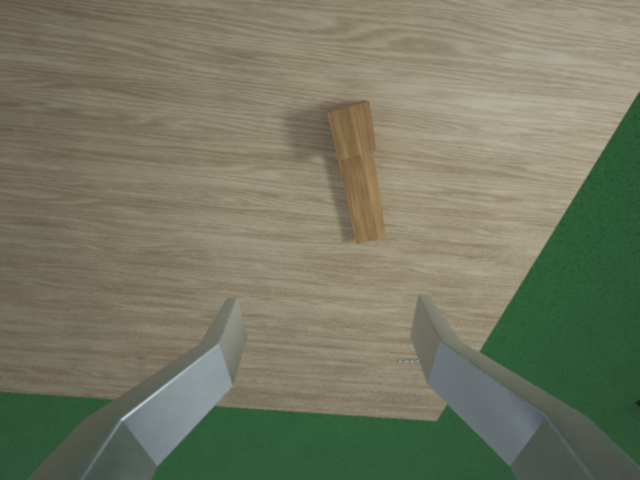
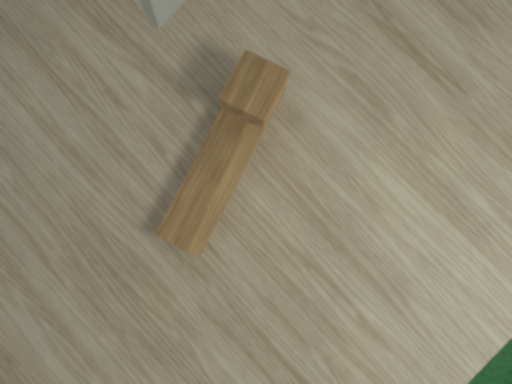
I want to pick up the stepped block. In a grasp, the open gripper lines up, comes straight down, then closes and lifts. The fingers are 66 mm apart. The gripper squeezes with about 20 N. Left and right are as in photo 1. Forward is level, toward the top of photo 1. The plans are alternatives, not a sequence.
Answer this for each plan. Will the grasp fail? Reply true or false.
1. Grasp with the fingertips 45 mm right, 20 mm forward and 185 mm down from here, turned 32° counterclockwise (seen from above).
true
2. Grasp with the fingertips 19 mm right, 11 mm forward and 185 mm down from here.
true
